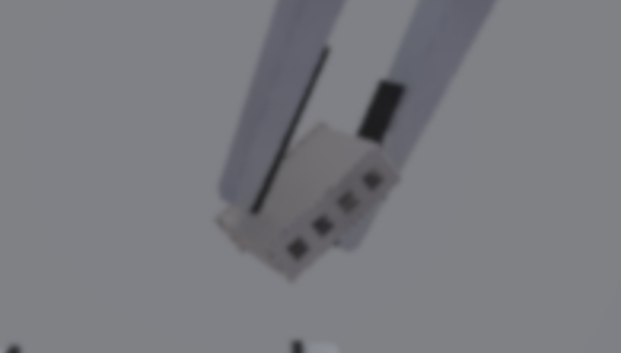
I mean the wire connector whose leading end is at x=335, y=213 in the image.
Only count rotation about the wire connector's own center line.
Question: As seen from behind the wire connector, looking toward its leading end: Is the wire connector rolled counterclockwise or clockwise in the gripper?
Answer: Counterclockwise
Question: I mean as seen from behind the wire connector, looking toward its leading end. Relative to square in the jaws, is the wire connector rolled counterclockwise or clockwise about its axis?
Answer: Counterclockwise
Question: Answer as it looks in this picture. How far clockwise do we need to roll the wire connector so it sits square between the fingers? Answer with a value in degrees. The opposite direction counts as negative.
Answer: -26.0
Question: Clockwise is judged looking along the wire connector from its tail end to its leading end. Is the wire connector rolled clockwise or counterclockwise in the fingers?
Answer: Counterclockwise
